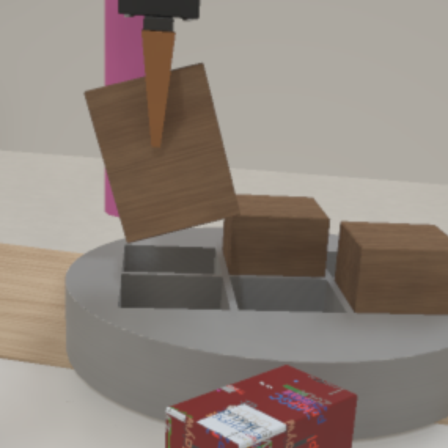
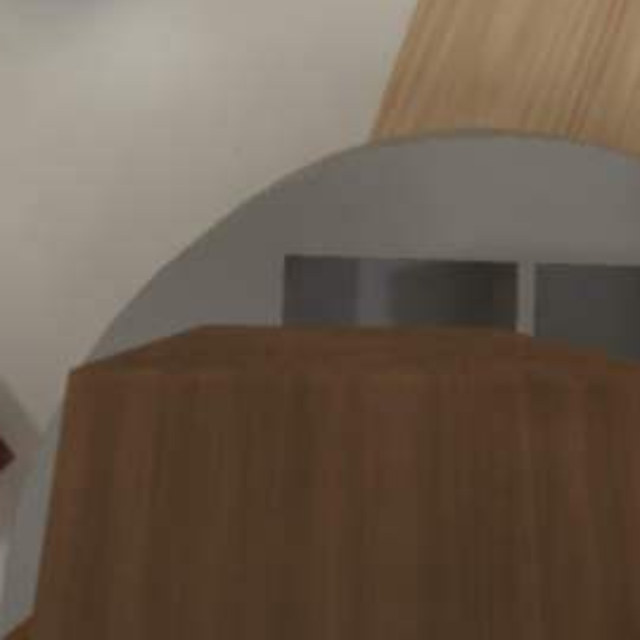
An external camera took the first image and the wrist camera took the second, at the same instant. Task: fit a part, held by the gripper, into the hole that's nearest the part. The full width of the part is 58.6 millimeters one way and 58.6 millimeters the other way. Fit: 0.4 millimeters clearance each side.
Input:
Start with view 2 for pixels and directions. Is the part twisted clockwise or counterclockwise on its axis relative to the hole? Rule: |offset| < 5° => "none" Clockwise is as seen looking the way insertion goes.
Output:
none
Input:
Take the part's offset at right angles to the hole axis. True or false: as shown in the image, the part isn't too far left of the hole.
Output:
False
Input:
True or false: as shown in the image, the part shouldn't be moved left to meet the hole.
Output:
True
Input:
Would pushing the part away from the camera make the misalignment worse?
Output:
Yes
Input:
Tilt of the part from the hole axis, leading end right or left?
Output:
Left
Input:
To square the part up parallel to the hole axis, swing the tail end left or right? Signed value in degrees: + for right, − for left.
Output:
-6
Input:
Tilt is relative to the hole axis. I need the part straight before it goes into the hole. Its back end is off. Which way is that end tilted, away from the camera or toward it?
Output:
Toward the camera.
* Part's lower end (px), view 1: (183, 221)
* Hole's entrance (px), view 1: (173, 291)
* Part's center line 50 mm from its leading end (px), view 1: (158, 127)
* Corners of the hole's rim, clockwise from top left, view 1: (121, 273), (222, 276), (230, 310), (117, 307)
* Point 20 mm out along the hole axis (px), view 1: (174, 256)
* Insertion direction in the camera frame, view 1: [-0.07, 0.93, 0.36]
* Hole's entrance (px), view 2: (397, 377)
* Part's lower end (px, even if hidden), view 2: (347, 494)
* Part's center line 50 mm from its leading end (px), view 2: (367, 625)
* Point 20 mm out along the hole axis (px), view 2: (399, 416)
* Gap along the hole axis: 42.6 mm
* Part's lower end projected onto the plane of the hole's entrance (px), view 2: (357, 390)
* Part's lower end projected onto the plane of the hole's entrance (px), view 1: (180, 297)
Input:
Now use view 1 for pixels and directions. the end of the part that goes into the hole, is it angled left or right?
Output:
right
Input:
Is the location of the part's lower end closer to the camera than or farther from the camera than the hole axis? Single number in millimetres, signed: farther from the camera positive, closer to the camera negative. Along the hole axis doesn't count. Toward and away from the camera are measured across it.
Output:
-9.9
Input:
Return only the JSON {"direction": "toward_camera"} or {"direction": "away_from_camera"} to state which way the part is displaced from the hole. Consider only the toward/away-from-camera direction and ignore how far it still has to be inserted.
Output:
{"direction": "toward_camera"}
